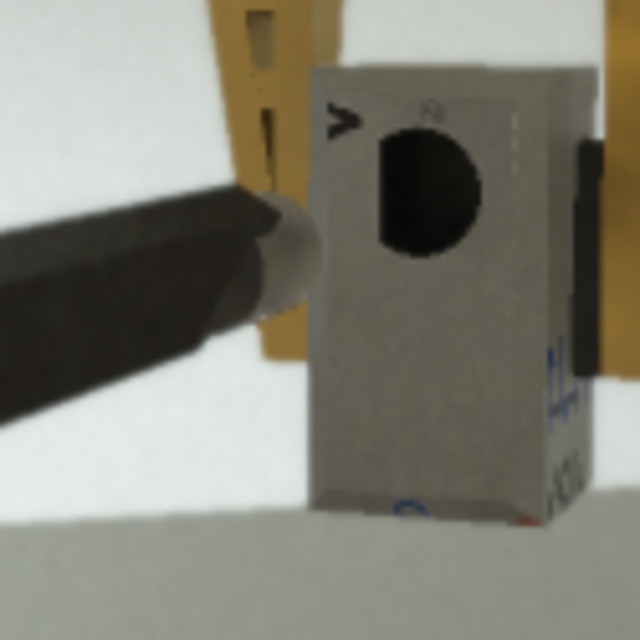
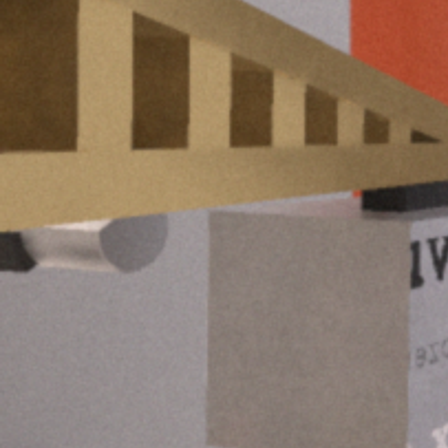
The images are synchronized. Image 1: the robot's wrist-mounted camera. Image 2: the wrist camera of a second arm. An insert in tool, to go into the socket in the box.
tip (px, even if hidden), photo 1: (266, 252)
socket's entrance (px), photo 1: (418, 192)
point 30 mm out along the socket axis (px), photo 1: (290, 225)
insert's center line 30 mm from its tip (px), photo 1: (92, 304)
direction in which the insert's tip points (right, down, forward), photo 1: [0.31, -0.04, 0.95]
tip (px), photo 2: (135, 229)
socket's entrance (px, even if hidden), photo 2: (267, 307)
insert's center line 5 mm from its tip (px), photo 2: (95, 227)
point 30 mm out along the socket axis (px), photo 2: (14, 283)
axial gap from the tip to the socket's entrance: 18.2 mm
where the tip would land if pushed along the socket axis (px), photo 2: (291, 240)
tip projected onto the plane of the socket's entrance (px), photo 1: (345, 230)
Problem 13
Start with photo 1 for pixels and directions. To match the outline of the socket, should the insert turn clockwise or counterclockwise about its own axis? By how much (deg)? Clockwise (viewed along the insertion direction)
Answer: counterclockwise, 31 deg
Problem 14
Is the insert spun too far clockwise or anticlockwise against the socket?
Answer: clockwise
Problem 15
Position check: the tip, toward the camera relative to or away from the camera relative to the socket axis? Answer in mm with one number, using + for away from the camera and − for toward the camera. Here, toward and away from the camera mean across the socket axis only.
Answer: 6.2
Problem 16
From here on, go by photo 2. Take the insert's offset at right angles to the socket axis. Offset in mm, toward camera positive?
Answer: -1.9 mm
